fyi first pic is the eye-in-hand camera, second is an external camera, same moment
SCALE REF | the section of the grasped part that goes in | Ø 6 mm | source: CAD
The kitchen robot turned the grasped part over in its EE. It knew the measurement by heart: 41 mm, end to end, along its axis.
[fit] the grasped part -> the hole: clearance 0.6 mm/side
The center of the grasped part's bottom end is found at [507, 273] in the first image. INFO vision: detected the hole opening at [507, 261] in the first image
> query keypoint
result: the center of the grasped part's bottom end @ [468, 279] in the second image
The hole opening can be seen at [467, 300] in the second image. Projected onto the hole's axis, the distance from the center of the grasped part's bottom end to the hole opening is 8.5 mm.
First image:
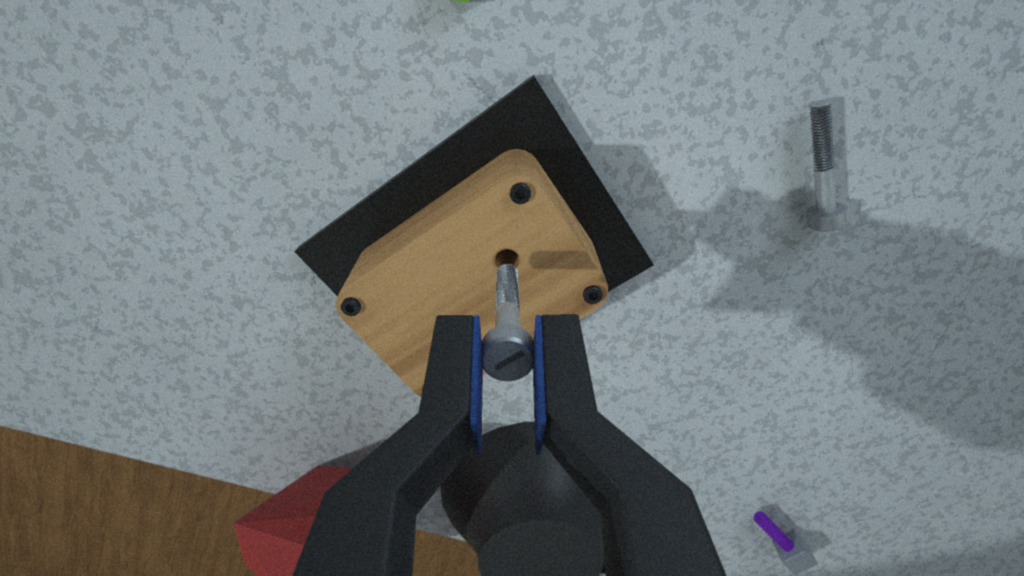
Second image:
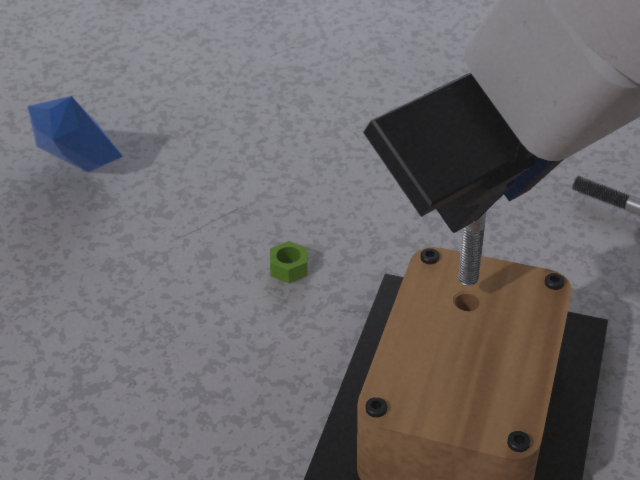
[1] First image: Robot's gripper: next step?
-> Move the grasped part 0.5 mm to the far side. Then push it straight in.
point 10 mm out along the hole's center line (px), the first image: [507, 277]
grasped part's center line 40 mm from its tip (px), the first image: [507, 358]
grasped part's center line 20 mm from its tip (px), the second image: [474, 227]
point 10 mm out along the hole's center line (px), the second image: [470, 276]
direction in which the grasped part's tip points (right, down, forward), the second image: [0.02, 0.73, 0.68]
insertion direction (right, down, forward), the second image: [0.02, 0.74, 0.68]
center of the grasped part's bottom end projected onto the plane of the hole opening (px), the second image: [466, 299]
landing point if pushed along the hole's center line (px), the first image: [507, 259]
